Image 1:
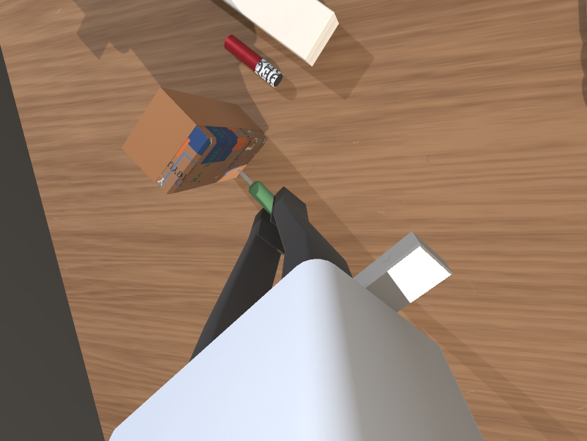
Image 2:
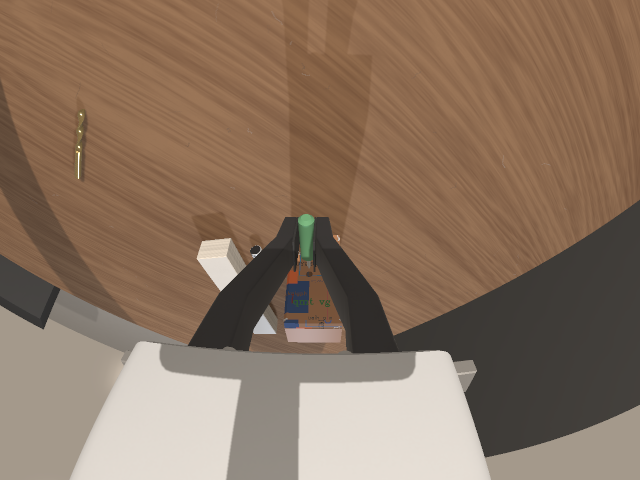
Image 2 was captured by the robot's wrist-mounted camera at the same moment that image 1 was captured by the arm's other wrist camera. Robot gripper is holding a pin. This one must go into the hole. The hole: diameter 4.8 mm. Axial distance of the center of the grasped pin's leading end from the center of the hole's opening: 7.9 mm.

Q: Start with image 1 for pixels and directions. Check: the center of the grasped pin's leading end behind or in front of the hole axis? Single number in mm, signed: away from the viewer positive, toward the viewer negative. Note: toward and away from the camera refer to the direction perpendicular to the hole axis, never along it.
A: 0
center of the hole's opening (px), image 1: [229, 159]
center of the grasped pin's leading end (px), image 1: [237, 169]
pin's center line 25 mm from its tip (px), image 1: [265, 198]
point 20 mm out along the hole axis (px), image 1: [251, 183]
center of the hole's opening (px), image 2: [309, 274]
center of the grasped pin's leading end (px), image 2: [309, 268]
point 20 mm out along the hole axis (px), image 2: [308, 257]
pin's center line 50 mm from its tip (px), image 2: [305, 218]
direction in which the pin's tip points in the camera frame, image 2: [0.01, 0.65, 0.76]
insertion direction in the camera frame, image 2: [0.01, 0.65, 0.76]
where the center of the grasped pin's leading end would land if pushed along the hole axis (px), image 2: [309, 274]
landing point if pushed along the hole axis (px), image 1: [228, 160]
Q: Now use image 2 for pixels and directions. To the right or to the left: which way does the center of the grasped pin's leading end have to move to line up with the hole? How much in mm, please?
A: 0 mm
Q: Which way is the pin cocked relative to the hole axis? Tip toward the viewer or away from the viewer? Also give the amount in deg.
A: 0°
